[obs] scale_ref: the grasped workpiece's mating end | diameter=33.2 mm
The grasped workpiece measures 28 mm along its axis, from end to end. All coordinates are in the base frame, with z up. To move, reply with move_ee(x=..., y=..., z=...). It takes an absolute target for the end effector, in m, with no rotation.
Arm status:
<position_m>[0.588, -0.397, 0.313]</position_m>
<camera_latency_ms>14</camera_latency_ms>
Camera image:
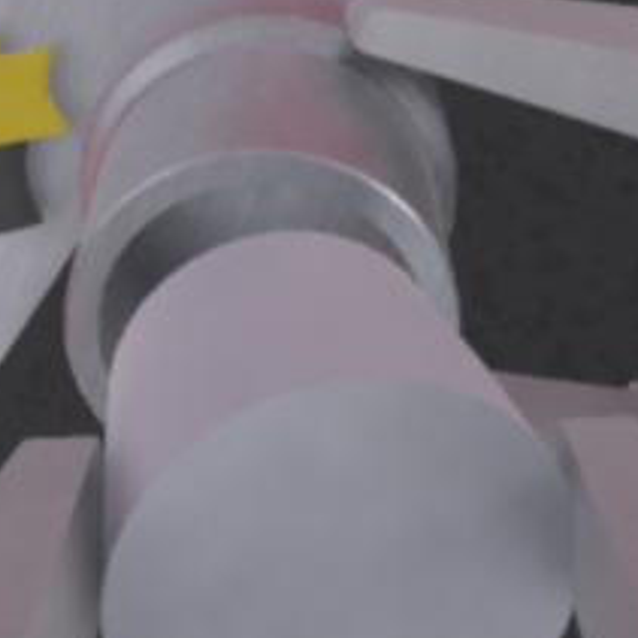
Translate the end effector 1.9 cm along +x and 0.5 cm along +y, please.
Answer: move_ee(x=0.607, y=-0.392, z=0.313)
